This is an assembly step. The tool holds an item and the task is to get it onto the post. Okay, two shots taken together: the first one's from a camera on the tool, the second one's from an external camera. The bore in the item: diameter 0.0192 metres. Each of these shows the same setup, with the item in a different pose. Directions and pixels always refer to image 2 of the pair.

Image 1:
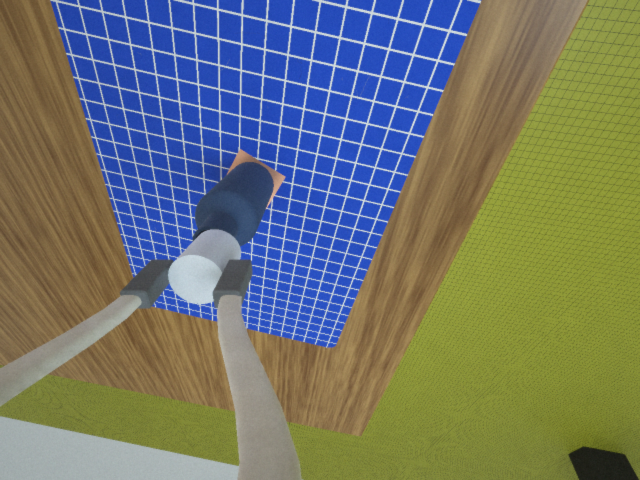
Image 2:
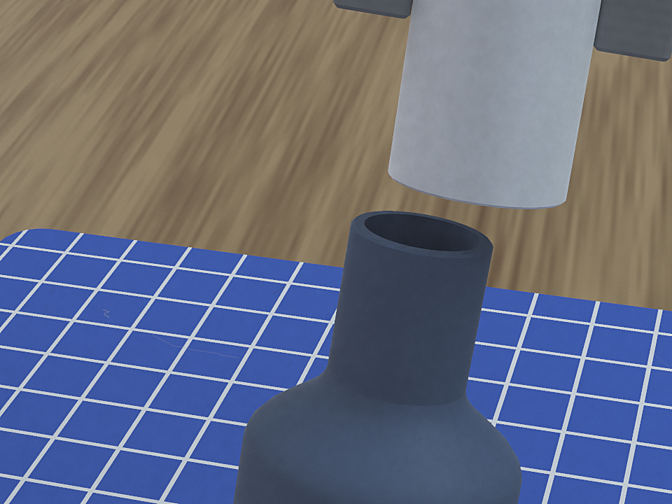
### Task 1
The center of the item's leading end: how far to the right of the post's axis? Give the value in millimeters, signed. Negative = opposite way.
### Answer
5.5

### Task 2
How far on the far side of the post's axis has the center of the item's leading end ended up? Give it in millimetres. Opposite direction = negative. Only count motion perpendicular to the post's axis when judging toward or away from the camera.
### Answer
-0.1

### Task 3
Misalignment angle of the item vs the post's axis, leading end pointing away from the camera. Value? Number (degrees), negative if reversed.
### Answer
-2

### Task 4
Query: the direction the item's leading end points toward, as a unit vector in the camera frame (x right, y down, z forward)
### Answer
[-0.14, 0.96, 0.25]

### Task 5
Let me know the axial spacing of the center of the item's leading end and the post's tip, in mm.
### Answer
6.9

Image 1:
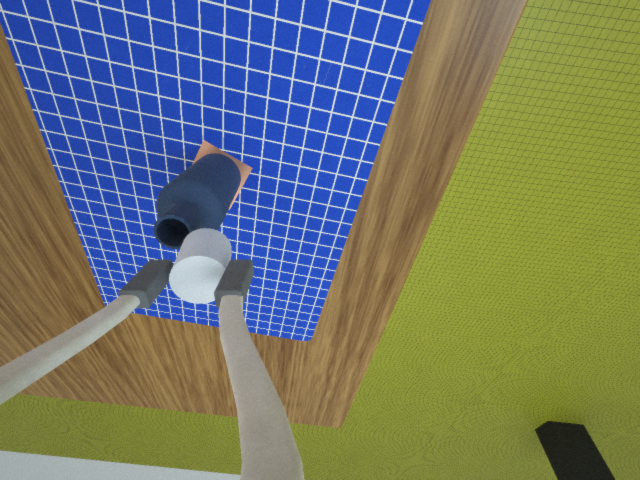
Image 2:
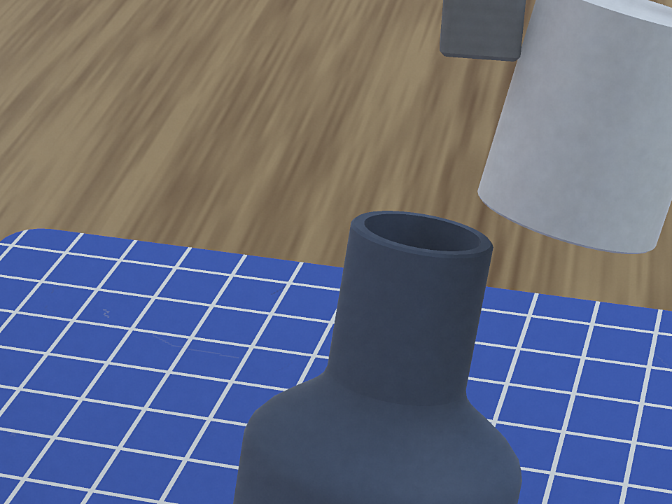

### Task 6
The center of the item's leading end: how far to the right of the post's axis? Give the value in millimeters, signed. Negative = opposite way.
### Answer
16.6

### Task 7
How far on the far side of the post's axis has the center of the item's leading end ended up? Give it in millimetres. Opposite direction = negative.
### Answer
-5.0

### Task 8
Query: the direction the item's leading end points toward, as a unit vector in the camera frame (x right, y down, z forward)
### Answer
[-0.26, 0.92, 0.29]

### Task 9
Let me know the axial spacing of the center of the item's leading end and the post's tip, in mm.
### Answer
6.2

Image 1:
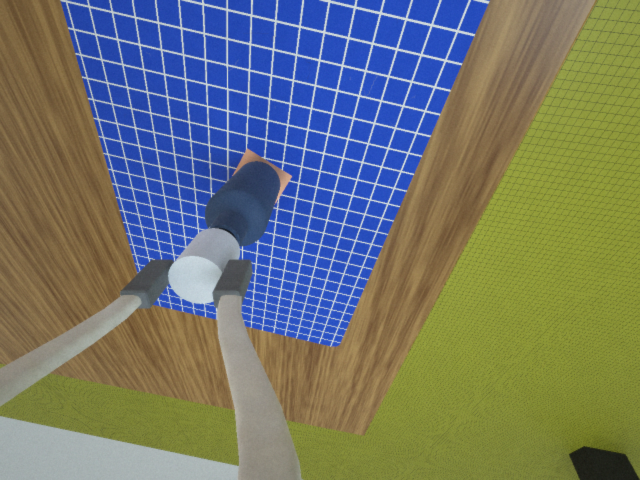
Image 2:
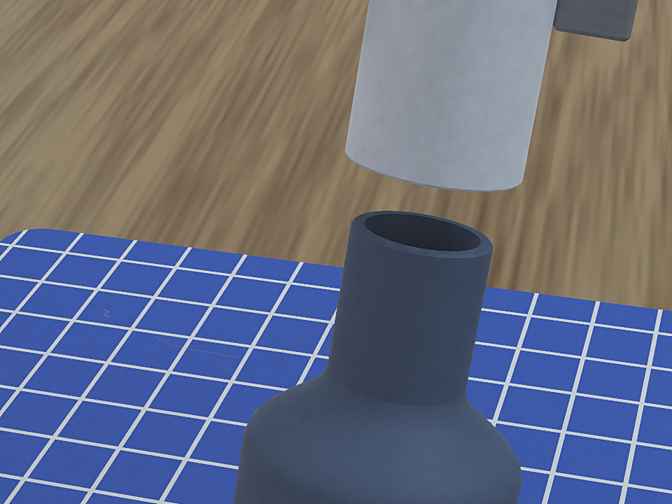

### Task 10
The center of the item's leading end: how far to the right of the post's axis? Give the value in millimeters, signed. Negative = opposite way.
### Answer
-0.1

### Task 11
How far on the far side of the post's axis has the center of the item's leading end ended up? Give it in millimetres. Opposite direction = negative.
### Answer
0.1

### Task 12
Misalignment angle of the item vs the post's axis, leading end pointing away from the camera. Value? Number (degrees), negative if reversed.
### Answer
0

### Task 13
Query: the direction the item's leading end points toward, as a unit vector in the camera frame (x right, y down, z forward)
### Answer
[-0.15, 0.95, 0.29]

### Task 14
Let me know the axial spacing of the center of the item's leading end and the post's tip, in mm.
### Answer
8.4

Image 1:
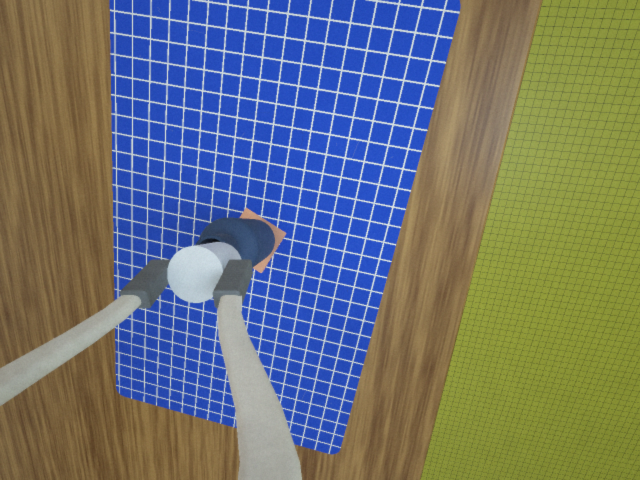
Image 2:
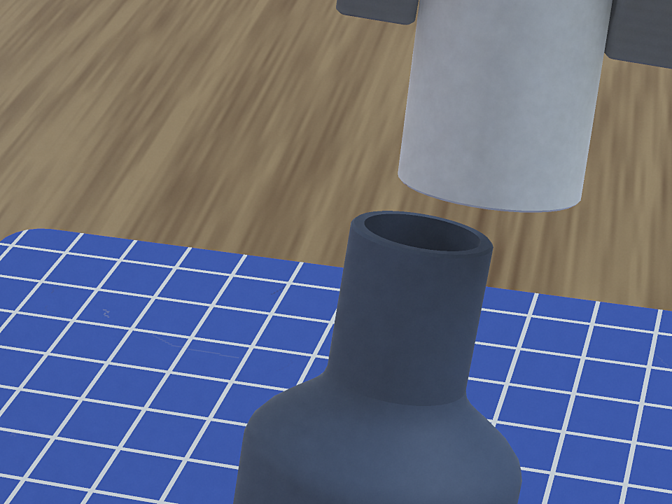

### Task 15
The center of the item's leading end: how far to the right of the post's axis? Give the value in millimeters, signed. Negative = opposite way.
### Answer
6.9

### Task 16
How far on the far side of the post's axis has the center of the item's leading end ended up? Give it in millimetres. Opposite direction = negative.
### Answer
-4.6

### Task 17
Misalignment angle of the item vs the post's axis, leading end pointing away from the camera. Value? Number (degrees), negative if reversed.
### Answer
0

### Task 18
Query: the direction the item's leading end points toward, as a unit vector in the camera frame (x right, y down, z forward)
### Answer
[-0.11, 0.95, 0.28]

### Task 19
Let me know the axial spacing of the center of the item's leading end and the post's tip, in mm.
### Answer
8.2
